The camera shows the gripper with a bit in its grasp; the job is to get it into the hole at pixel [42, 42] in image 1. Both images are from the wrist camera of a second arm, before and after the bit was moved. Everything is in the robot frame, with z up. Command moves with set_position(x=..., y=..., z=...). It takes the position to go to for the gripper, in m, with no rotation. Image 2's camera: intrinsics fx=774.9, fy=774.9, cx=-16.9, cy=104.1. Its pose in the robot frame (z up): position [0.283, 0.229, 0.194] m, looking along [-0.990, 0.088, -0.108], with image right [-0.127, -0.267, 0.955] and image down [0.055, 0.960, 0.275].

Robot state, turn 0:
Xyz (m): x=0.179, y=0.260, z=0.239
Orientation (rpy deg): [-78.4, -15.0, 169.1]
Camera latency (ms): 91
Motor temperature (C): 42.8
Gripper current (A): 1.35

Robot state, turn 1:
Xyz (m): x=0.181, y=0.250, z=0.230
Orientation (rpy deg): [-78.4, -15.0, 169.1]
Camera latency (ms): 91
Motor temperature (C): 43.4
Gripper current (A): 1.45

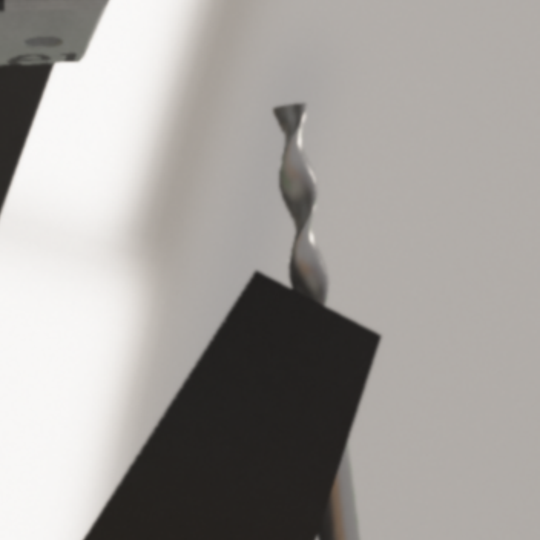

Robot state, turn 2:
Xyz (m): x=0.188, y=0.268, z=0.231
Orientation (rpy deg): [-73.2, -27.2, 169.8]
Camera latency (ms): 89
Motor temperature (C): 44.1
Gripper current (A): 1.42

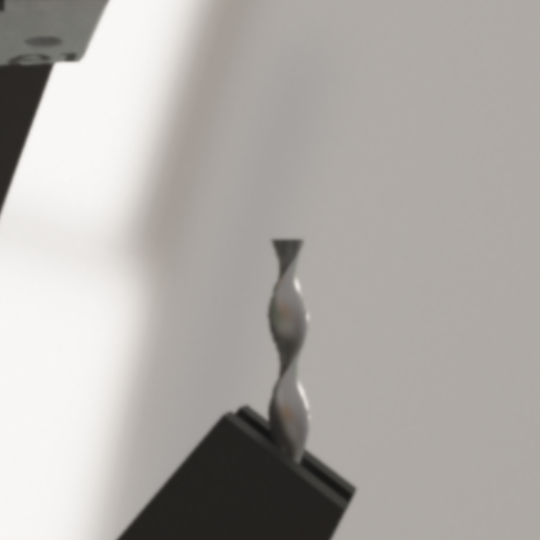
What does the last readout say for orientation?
[-73.2, -27.2, 169.8]
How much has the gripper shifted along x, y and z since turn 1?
x=0.007, y=0.018, z=0.001
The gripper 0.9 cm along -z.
set_position(x=0.188, y=0.268, z=0.222)
